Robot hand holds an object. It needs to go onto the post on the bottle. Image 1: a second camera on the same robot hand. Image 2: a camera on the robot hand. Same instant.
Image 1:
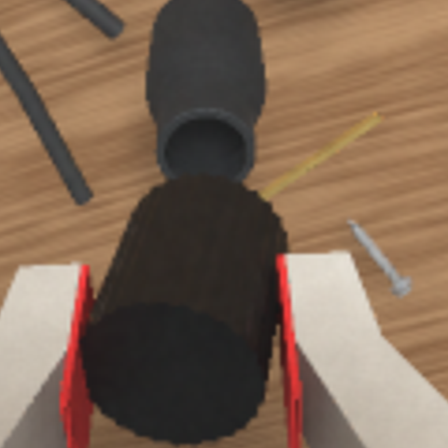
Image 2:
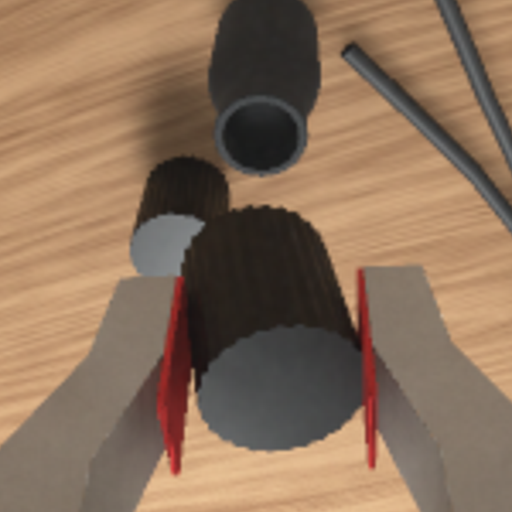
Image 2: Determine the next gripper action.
Tilt the object's back end 9.6° left, pivoting on its leading end. Move the object 5.6 mm towards the camera. Then slide it straight on.
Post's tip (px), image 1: (206, 153)
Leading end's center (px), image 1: (207, 243)
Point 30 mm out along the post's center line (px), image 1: (206, 240)
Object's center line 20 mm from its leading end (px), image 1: (185, 322)
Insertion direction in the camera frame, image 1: [-0.02, -0.62, 0.78]
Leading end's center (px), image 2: (254, 267)
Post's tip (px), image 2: (260, 137)
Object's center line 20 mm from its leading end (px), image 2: (272, 341)
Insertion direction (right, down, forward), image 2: [-0.02, -0.63, 0.78]
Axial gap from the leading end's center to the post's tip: 39.1 mm
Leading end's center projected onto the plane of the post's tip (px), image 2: (260, 160)
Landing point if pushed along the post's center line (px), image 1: (207, 128)
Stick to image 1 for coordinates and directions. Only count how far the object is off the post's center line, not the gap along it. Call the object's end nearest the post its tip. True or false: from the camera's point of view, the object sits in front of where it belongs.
True
